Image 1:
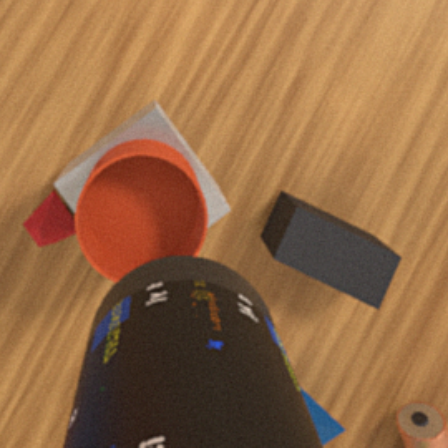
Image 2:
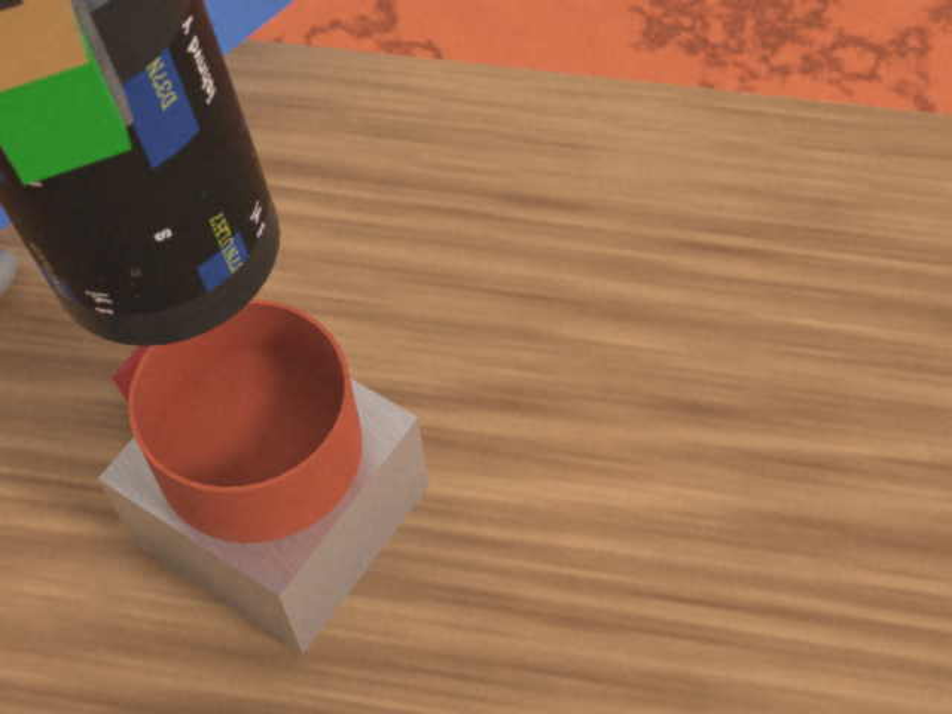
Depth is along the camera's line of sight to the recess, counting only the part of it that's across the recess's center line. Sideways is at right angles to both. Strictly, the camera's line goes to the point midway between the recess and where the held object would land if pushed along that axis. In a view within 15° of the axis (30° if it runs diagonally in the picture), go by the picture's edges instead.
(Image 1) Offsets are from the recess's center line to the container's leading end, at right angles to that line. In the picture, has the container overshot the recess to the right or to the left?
It has overshot to the right.

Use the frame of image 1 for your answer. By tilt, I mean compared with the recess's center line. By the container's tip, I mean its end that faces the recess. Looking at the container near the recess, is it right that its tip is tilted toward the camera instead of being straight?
Yes

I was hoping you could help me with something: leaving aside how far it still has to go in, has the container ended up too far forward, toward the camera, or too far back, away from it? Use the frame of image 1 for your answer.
back

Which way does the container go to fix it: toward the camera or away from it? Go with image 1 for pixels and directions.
Toward the camera, 4.5 mm.
